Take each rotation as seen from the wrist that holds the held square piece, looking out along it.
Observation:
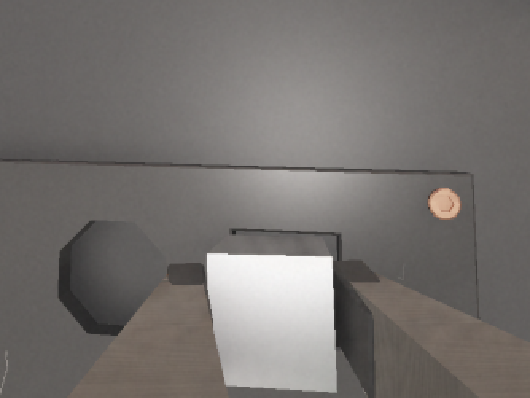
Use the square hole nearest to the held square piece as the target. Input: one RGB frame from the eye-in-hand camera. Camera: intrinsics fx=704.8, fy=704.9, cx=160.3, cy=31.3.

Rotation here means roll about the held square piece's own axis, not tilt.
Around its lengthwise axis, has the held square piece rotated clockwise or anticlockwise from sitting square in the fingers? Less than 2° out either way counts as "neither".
neither
